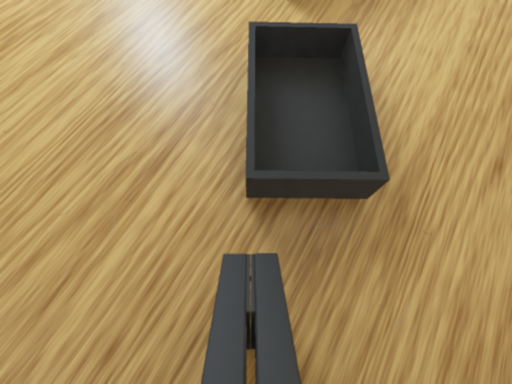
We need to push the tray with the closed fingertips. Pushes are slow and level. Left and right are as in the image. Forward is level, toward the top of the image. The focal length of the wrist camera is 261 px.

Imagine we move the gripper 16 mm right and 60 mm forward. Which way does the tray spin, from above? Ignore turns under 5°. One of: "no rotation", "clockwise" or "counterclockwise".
no rotation
